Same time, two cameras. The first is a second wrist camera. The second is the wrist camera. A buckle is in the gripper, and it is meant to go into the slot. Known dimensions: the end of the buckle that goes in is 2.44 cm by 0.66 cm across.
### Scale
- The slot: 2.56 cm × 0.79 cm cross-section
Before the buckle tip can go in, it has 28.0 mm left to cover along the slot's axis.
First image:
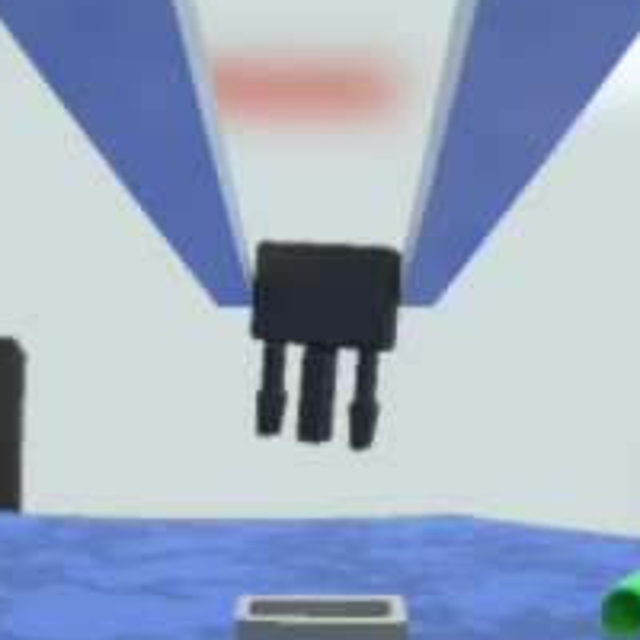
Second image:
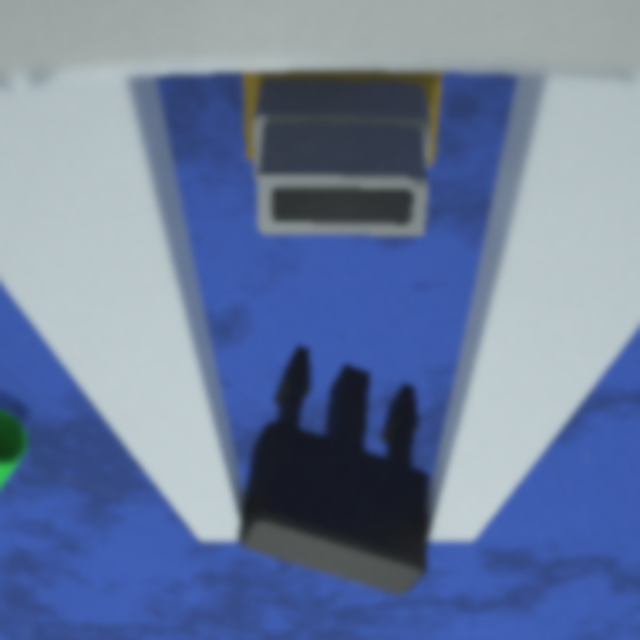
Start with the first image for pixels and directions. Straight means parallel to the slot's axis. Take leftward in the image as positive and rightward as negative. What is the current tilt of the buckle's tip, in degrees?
4°

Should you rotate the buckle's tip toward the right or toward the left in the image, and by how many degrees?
Toward the right, 4°

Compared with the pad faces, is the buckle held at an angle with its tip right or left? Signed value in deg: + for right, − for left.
-4

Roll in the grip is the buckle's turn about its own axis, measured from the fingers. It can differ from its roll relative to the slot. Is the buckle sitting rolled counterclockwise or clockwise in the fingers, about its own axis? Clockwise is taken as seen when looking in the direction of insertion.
clockwise

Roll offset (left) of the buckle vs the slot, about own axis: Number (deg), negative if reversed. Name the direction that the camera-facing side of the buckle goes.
22

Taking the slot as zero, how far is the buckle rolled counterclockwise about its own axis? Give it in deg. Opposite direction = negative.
-22

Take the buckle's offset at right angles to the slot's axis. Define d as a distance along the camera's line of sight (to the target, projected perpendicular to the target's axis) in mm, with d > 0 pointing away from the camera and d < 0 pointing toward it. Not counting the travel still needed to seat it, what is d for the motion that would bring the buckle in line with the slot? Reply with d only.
-17.0

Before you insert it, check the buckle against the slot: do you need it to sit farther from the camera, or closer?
Closer

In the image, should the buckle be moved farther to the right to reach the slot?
Yes

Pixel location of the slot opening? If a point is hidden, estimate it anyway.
(320, 608)

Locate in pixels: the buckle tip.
(313, 441)

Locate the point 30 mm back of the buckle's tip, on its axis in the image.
(325, 287)

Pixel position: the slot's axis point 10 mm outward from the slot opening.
(320, 557)

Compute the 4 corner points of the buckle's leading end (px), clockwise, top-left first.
(255, 436), (270, 432), (372, 446), (360, 451)

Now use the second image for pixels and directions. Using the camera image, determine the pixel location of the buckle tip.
(350, 378)

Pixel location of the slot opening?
(342, 205)

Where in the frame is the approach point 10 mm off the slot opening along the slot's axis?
(342, 236)

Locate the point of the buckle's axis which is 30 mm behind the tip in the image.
(337, 515)

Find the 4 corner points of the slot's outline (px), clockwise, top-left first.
(270, 186), (414, 189), (411, 225), (271, 222)

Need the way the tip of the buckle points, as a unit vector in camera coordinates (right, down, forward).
[0.08, -0.78, 0.63]

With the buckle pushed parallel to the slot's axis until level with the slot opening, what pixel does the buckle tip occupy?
(348, 280)

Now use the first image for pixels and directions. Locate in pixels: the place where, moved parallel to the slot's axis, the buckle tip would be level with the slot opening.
(314, 576)

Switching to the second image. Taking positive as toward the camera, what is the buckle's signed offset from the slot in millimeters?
-17.0 mm

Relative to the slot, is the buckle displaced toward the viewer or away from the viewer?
Away from the viewer
